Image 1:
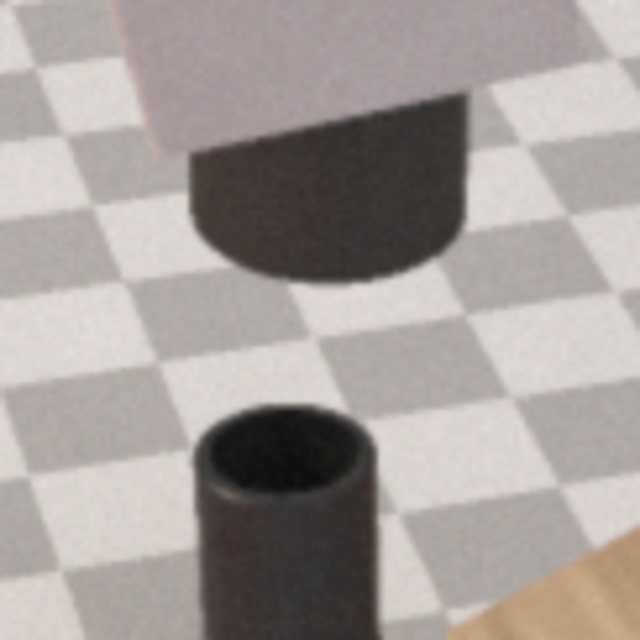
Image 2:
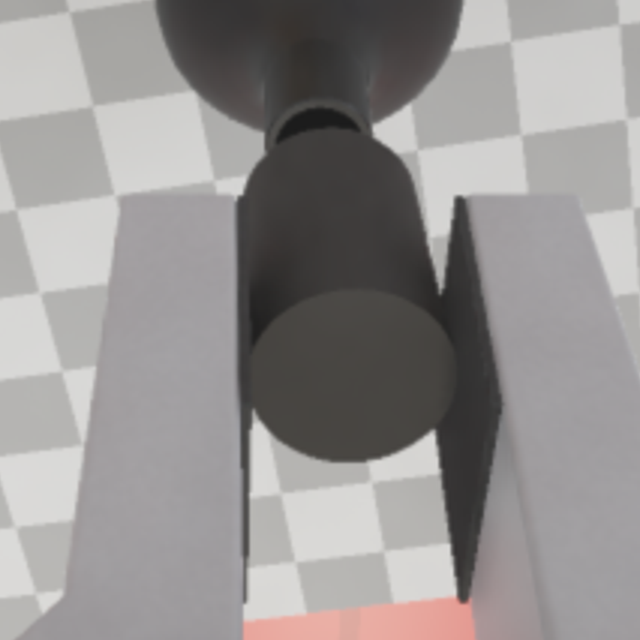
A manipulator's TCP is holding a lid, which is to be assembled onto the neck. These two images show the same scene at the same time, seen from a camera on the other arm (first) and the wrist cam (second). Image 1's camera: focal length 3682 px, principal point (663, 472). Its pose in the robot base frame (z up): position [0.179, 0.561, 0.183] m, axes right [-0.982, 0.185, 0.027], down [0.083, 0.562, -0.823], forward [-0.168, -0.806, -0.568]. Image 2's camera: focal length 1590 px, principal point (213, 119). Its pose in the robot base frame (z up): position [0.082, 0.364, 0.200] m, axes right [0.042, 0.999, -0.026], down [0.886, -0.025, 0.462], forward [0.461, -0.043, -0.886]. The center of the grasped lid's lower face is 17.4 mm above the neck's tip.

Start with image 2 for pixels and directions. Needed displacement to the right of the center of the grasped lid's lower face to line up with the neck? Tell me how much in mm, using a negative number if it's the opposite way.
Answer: -0.5
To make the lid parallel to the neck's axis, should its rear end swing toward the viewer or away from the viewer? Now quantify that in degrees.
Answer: 1° away
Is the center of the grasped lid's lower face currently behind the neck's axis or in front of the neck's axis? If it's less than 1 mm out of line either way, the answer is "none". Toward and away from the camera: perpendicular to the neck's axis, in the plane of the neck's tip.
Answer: In front
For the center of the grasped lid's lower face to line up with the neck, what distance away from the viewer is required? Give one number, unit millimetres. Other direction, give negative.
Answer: 3.1
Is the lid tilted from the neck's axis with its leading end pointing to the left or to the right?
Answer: Left
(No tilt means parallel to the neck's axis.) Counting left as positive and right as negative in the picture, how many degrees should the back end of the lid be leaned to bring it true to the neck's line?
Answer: 2°
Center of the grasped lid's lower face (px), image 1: (328, 212)
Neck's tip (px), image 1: (285, 451)
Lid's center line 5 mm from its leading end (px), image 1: (329, 141)
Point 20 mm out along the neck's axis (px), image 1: (274, 176)
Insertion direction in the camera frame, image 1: [-0.03, 0.82, 0.57]
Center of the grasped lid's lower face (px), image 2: (328, 205)
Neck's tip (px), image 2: (319, 147)
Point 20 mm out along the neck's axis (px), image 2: (326, 247)
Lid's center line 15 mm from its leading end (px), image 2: (340, 289)
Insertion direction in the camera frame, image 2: [0.03, -0.46, 0.89]
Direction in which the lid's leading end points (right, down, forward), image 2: [0.00, -0.44, 0.90]
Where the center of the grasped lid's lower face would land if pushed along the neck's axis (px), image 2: (322, 120)
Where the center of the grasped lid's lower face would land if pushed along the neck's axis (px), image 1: (335, 450)
